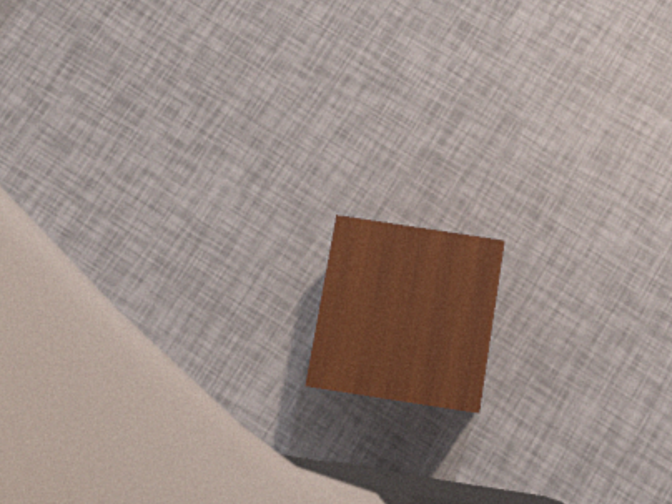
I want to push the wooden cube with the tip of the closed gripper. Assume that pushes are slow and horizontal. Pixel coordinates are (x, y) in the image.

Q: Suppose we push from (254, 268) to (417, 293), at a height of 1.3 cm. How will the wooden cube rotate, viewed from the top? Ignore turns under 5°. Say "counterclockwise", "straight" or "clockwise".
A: clockwise
